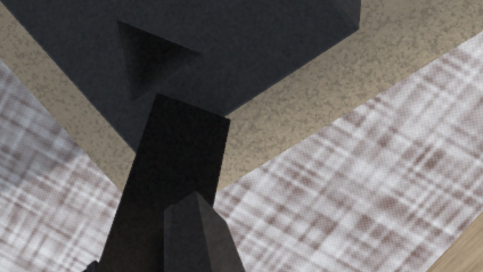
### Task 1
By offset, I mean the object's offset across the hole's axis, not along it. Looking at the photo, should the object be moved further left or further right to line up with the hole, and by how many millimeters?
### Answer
Further left, 10.2 mm
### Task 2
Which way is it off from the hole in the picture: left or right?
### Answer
Right
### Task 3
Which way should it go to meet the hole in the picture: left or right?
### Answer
Left
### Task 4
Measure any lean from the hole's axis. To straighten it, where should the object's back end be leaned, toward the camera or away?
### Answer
It should be leaned away from the camera.
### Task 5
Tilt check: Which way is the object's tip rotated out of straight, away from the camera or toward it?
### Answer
The tip is rotated 2° away from the camera.
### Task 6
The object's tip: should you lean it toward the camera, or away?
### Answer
toward
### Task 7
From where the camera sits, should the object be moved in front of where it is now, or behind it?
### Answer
in front
